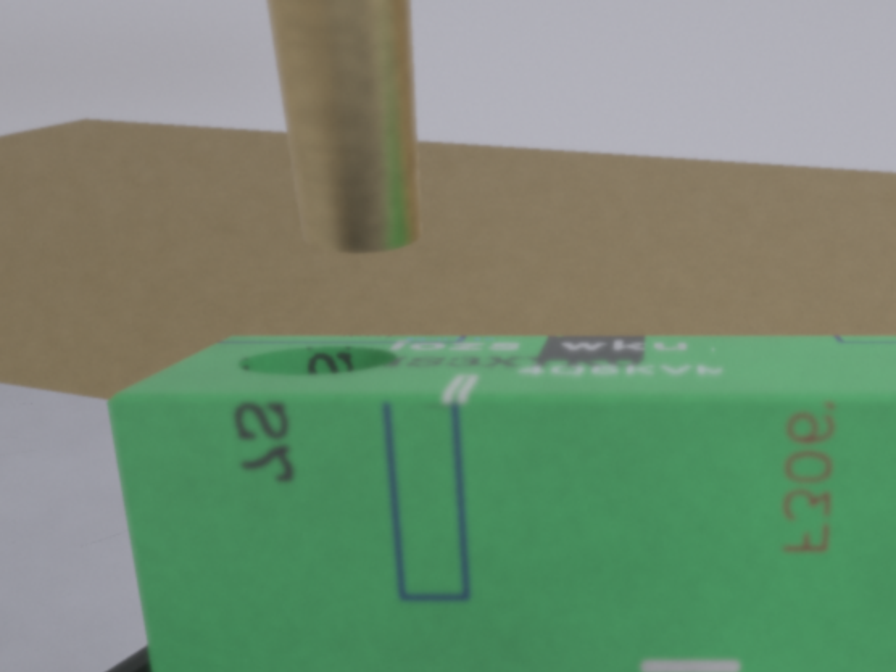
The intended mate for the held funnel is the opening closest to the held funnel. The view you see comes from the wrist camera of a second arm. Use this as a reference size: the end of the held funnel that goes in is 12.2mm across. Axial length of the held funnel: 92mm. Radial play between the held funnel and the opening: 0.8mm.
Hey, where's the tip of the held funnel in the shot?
[362, 233]
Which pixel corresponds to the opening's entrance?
[318, 360]
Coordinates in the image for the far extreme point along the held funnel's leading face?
[359, 216]
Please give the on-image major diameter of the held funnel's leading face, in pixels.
118 px
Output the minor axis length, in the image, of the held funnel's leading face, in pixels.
37 px
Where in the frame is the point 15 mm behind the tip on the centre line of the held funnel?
[343, 42]
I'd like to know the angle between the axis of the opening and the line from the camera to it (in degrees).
80°
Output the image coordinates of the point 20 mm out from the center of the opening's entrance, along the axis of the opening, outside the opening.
[294, 122]
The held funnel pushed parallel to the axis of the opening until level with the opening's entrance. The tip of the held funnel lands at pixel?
[374, 365]
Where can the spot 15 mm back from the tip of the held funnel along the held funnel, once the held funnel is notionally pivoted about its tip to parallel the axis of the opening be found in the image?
[346, 39]
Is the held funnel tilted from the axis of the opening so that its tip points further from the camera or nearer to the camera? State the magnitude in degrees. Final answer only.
further, 13°
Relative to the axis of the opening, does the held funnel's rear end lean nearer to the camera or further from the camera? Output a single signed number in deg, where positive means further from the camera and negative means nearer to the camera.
-13
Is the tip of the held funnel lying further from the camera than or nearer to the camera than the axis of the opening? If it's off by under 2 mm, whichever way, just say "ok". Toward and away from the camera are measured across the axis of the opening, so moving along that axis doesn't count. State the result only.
nearer
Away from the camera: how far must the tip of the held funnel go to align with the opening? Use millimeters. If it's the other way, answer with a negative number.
+4
